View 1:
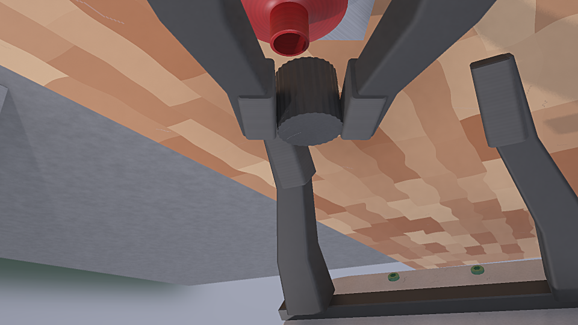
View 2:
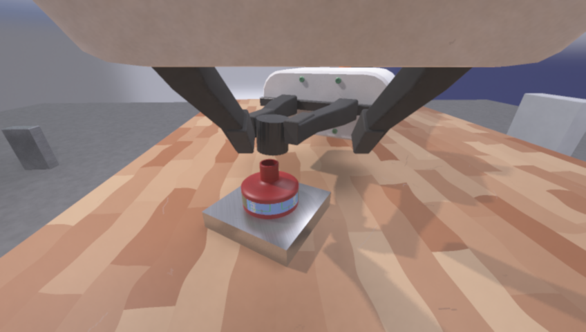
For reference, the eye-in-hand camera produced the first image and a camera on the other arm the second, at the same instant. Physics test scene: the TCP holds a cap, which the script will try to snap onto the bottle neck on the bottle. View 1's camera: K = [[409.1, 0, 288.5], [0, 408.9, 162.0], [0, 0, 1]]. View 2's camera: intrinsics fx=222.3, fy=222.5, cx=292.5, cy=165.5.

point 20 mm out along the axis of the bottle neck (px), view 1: (290, 92)
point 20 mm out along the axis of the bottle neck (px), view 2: (267, 135)
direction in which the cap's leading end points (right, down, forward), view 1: [-0.06, -0.90, 0.43]
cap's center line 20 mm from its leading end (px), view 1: (310, 127)
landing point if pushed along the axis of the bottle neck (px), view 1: (304, 49)
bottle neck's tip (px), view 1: (289, 44)
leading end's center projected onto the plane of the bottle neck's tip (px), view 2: (273, 165)
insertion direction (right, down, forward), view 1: [-0.01, -0.91, 0.41]
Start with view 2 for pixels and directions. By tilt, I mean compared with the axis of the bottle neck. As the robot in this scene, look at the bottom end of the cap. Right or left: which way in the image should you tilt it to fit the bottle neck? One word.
right
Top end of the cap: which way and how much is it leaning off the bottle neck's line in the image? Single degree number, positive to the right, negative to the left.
2.8°
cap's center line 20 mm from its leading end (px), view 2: (273, 119)
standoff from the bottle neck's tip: 12.0 mm
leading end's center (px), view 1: (305, 77)
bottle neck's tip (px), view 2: (269, 162)
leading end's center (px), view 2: (272, 149)
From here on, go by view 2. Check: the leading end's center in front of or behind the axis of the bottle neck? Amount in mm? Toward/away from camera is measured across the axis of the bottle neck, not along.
in front, 5.1 mm
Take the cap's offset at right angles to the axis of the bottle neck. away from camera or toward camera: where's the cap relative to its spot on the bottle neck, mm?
toward camera, 5.1 mm
